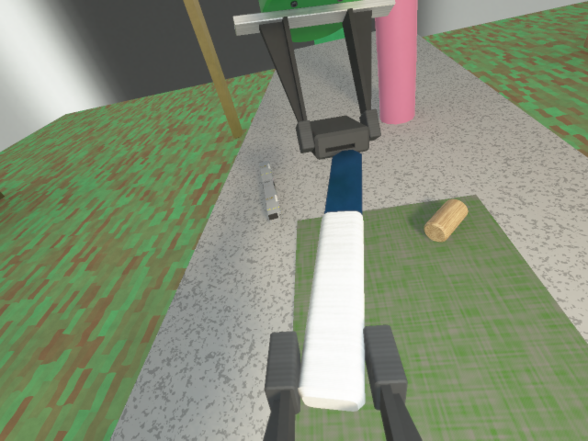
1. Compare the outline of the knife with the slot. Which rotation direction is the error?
Counterclockwise

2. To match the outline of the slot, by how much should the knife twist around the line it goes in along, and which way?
Clockwise, 6°.

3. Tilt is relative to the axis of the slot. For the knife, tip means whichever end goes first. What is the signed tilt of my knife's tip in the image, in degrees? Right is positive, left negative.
20°

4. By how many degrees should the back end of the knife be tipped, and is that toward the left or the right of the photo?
20°, toward the right.

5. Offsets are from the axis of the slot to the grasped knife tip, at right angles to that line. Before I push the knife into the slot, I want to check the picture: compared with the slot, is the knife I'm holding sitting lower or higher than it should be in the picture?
higher

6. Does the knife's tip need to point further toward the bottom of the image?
Yes

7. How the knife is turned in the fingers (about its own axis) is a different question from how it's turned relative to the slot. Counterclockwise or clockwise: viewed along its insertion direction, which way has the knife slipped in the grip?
It has slipped counterclockwise in the grip.

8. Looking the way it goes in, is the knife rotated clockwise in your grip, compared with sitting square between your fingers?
No

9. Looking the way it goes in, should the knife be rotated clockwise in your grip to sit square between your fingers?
Yes

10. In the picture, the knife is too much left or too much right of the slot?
Too much right

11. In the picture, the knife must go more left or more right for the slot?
More left

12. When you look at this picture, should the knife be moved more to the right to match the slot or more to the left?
left
